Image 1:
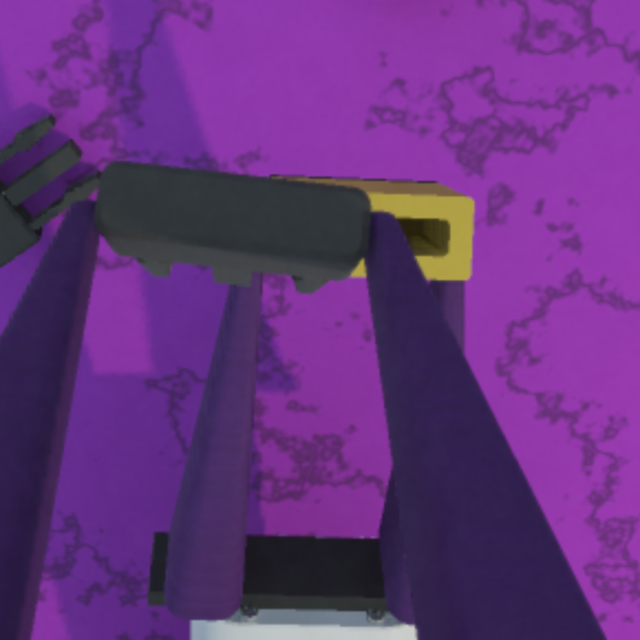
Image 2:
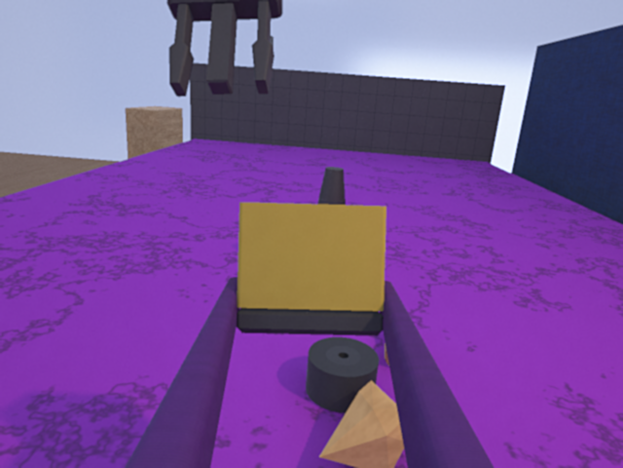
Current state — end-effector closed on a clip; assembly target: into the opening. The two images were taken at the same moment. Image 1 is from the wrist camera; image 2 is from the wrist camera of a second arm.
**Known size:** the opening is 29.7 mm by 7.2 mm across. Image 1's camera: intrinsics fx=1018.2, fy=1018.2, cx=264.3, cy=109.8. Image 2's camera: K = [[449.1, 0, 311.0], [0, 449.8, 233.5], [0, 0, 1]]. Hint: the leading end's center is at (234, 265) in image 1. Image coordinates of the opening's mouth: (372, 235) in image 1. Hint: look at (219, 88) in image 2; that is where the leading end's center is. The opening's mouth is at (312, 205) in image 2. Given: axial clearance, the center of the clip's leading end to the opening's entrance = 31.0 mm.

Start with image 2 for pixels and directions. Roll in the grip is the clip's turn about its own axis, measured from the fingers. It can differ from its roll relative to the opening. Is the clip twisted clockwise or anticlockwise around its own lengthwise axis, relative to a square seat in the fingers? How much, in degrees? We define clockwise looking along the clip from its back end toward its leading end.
5° clockwise
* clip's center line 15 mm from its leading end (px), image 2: (223, 43)

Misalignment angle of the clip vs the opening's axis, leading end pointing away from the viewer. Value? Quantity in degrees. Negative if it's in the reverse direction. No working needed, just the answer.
-19
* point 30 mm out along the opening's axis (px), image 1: (397, 262)

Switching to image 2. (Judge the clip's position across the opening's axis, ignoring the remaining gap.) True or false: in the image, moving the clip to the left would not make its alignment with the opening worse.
False

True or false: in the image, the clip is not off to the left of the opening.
False
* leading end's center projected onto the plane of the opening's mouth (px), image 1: (234, 236)
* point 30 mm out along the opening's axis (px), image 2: (315, 96)
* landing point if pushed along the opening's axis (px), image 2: (216, 202)
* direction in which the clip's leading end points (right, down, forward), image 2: [0.00, 0.95, -0.31]

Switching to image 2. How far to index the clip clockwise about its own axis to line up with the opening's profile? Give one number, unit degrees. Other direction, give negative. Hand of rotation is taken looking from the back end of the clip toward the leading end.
-4
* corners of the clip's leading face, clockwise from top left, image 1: (156, 236), (317, 254), (313, 294), (150, 275)
